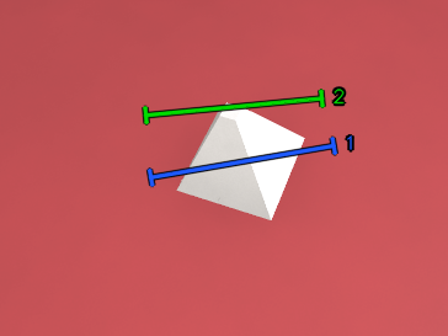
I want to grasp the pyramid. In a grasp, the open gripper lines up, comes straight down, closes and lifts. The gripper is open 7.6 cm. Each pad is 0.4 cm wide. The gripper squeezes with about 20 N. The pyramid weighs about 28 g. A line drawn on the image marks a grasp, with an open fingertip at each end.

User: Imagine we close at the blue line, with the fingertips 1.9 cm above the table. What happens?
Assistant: It slips out of the fingers as they lift.
